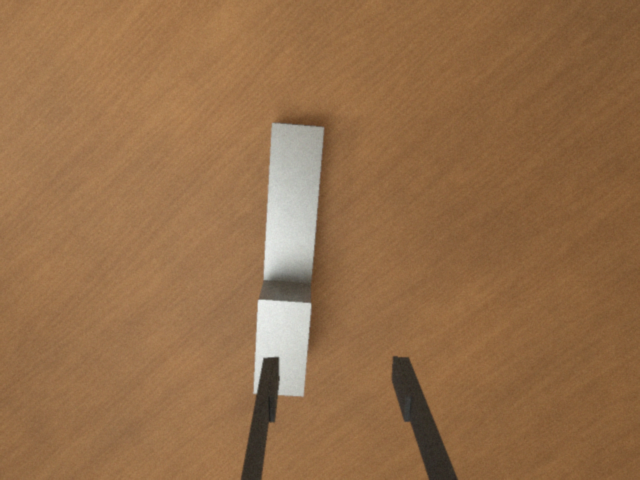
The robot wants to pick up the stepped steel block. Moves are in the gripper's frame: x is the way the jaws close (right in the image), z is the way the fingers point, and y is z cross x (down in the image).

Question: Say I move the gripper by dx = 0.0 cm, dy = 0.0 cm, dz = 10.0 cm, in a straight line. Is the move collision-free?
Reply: No.
